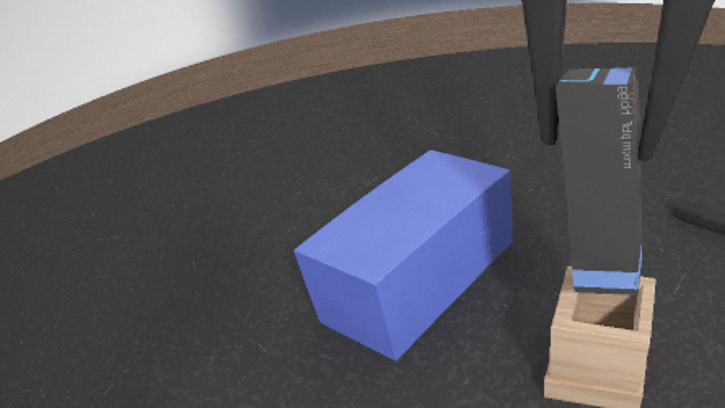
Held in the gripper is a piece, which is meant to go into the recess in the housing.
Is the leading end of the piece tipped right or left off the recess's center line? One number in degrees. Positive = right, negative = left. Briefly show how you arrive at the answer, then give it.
Leading end at (609, 276)
50 mm back along its center line: (604, 166)
If it were straight, that would be at (620, 174)
The difference has a component of 16.9 px left
At about 2.69 px/mm, that's 16.9 / 2.69 = 6.3 mm
Its upper end leans asin(6.3 / 50) = 7° that way, so its leading end points right
=> +7

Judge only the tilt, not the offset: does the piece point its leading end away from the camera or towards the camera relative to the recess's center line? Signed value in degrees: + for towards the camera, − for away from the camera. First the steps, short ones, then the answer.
Leading end at (609, 276)
50 mm back along its center line: (604, 166)
If it were straight, that would be at (620, 174)
The difference has a component of 7.5 px away from the camera
At about 1.28 px/mm, that's 7.5 / 1.28 = 5.9 mm
Its upper end leans asin(5.9 / 50) = 7° that way, so its leading end points towards the camera
=> +7

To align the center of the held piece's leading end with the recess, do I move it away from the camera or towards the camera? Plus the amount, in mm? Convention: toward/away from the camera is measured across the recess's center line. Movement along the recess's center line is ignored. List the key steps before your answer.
Leading end at (609, 276), recess at (606, 301)
Gap along the axis ≈ 12.8 mm
Pushed straight in, it lands at (606, 299)
Its miss has a component of 2.1 px away from the camera
Scale that way ≈ 1.53 px/mm
Offset = 2.1 / 1.53 = 1.4 mm
=> Towards, 1.4 mm

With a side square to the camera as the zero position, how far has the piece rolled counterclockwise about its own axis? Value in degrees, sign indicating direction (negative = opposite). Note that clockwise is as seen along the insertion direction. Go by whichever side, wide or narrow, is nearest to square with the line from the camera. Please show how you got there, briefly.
Across its leading end, its midline runs from (579, 275) to (640, 278)
Square to the camera, that would run from (578, 277) to (640, 276)
So it's rolled about 7° clockwise
=> -7

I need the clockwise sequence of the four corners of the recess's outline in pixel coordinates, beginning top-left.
(581, 277), (638, 286), (633, 327), (571, 317)

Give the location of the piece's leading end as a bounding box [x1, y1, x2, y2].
[574, 259, 642, 296]
